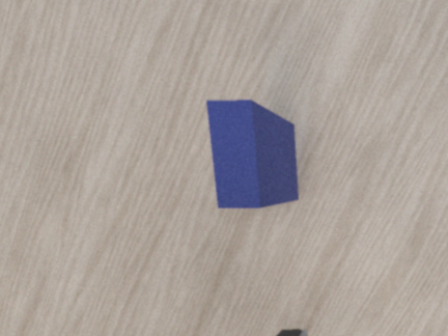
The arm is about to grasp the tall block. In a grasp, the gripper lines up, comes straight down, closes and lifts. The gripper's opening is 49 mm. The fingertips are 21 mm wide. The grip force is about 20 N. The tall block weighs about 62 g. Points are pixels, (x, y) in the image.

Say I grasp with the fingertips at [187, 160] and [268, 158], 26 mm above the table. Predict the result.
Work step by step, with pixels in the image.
Way in: a finger hits the tall block at [235, 130].
Answer: A finger hits the tall block on the way in.
